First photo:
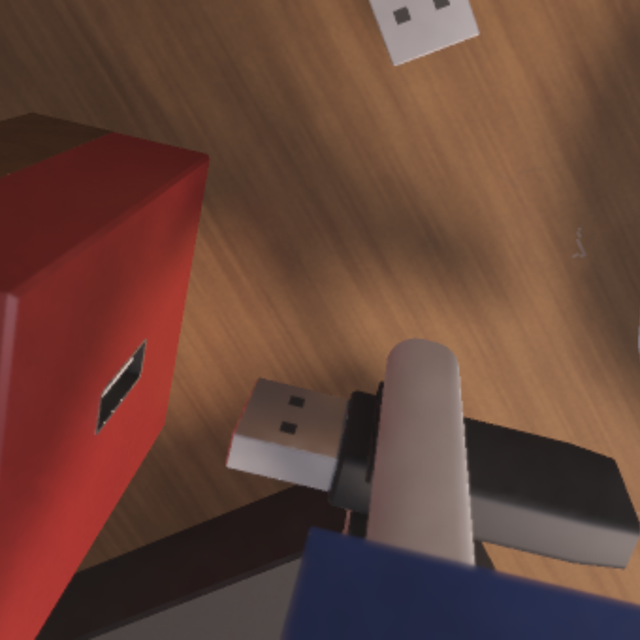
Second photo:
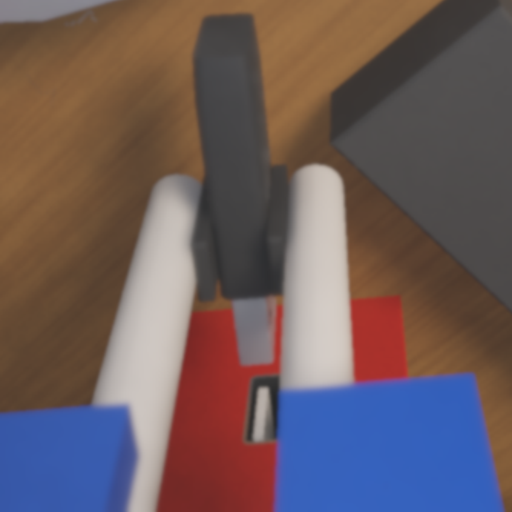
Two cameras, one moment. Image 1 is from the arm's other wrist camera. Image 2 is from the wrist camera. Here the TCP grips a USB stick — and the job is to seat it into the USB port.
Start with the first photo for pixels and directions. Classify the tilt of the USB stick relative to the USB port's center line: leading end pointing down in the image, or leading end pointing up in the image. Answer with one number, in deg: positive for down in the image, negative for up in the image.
-1.5

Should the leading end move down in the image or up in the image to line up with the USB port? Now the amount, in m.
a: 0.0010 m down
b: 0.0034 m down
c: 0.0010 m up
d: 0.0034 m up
c

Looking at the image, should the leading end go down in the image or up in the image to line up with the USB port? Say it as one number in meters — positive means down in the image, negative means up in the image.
-0.0010
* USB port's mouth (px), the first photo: [122, 383]
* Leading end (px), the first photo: [241, 418]
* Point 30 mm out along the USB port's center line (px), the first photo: [369, 436]
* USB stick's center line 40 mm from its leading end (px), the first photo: [564, 497]
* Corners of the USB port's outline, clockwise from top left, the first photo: [145, 340], [139, 375], [96, 432], [102, 393]
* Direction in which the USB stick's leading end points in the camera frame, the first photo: [-0.97, -0.25, -0.05]
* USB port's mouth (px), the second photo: [266, 407]
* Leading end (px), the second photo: [258, 334]
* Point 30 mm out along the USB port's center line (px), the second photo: [242, 243]
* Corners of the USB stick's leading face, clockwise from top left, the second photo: [245, 307], [276, 305], [273, 364], [240, 367]
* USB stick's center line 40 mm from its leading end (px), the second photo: [230, 84]
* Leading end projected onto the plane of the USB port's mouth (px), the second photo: [270, 411]
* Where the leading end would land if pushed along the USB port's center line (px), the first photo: [118, 392]
